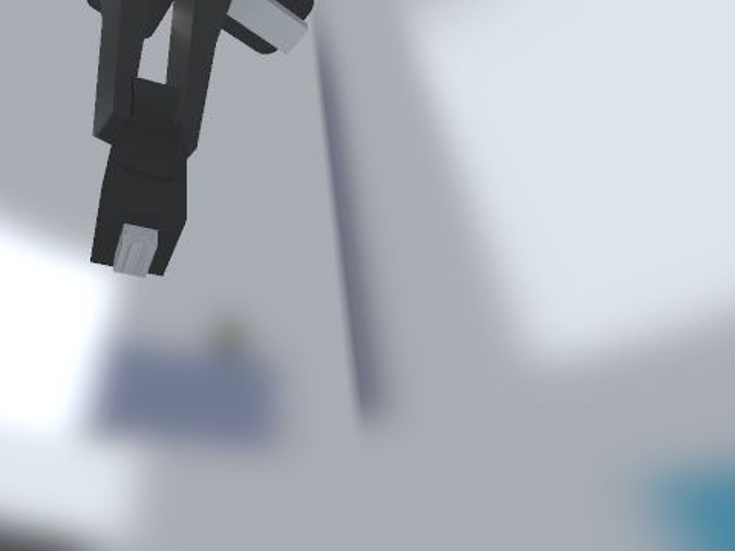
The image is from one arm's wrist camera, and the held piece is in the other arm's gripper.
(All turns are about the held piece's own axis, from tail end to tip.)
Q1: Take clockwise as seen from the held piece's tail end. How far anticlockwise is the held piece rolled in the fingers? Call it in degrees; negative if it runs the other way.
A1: -16
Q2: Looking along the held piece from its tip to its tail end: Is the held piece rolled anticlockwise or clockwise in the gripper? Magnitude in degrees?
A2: 16° anticlockwise
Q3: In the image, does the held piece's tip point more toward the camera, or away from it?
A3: Toward
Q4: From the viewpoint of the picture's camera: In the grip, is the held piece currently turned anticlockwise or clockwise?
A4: Anticlockwise
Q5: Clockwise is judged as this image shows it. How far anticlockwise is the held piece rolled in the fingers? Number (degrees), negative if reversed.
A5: 16
